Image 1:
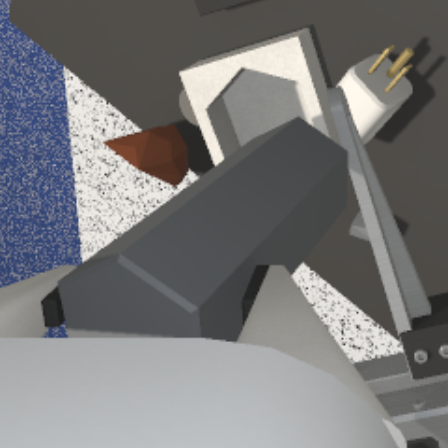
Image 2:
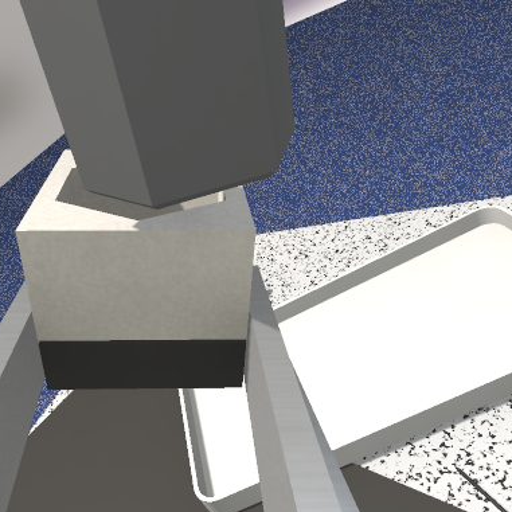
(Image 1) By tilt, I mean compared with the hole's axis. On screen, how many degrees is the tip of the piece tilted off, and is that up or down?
3.3°, up

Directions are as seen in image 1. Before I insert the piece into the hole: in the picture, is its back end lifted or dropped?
Dropped

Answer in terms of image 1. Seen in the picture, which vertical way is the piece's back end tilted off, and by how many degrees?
Down, 3.3°

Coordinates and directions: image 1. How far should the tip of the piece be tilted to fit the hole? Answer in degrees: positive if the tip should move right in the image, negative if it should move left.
-12.0°

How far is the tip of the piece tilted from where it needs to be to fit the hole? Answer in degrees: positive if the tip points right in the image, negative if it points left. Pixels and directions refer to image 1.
+12.0°

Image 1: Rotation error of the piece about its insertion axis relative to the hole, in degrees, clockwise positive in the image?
+18.8

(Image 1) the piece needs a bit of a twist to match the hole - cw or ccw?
ccw

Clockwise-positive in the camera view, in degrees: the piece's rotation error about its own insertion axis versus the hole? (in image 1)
18.8°

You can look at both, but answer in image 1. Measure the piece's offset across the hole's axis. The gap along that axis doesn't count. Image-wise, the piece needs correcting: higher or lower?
Higher

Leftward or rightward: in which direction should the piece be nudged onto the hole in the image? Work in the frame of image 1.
Leftward
